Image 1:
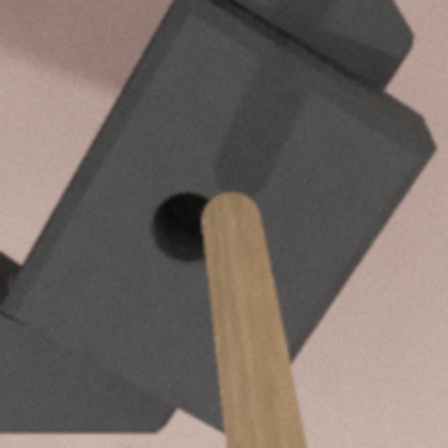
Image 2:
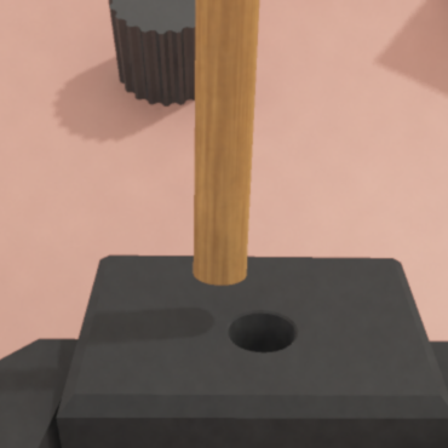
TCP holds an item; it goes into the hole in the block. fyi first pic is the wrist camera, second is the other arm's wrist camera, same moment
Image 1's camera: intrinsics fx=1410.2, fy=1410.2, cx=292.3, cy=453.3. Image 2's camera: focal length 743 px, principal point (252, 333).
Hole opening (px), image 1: (187, 228)
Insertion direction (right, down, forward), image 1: [-0.02, -0.44, 0.90]
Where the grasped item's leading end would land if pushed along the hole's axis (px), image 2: (219, 316)
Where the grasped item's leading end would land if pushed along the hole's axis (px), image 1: (232, 203)
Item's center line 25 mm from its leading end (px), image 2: (226, 50)
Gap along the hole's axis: 6.3 mm
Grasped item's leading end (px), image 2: (219, 273)
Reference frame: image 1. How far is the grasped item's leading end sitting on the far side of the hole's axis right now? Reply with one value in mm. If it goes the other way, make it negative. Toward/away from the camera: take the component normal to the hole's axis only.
-3.5
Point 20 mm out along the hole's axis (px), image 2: (268, 176)
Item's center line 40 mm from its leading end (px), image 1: (258, 392)
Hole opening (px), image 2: (262, 330)
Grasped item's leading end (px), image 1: (231, 219)
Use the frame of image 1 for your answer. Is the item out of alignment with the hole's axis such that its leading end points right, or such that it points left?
Left
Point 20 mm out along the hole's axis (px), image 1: (178, 287)
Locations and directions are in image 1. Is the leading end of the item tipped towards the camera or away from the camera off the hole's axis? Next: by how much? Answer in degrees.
Towards, 4°
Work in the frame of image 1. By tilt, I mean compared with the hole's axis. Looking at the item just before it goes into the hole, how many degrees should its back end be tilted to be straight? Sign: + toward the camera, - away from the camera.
+4°
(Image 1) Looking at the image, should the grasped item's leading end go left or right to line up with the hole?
Left
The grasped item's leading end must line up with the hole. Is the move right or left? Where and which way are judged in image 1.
Left
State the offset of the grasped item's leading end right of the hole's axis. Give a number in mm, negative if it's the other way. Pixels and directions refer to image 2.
-5.2
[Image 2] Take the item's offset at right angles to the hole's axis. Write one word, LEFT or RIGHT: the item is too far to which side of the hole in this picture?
LEFT
